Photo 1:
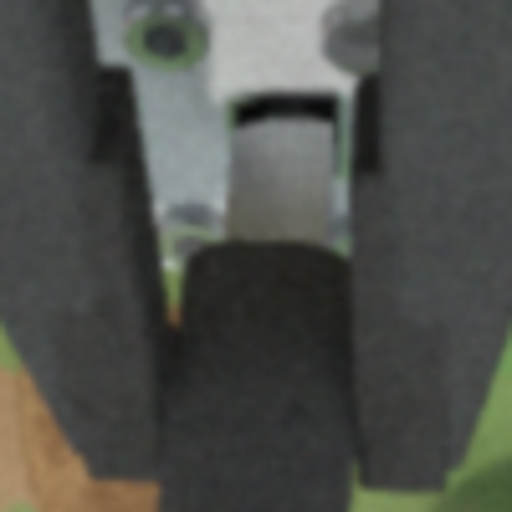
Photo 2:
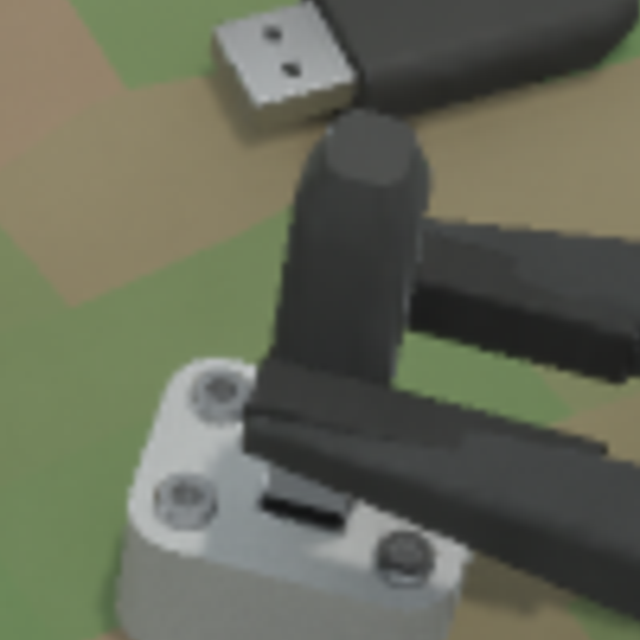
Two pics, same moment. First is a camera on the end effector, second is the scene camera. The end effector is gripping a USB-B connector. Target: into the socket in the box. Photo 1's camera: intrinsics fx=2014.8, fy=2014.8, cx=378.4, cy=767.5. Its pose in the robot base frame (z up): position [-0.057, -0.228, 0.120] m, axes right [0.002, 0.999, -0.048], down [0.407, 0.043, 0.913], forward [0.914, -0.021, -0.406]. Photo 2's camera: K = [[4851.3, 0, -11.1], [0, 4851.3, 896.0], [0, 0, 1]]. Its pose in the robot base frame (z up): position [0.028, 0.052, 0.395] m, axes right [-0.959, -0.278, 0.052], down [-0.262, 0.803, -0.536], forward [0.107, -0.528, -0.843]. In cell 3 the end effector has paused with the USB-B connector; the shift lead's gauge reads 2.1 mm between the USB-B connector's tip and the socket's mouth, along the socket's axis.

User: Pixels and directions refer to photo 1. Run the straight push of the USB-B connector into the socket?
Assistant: Yes. It's lined up and straight, so guide it straight in.
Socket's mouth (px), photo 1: [287, 134]
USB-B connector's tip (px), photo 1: [285, 155]
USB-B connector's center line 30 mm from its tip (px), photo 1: [255, 508]
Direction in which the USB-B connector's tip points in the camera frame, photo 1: [0.05, -0.91, 0.40]
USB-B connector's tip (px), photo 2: [312, 477]
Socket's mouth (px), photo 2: [309, 489]
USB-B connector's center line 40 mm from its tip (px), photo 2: [360, 209]
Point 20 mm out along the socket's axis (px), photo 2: [332, 361]
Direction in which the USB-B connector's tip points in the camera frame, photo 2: [-0.05, 0.54, 0.84]
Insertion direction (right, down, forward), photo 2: [-0.05, 0.54, 0.84]
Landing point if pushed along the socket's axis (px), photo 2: [310, 490]
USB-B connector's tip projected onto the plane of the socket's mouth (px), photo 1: [286, 133]
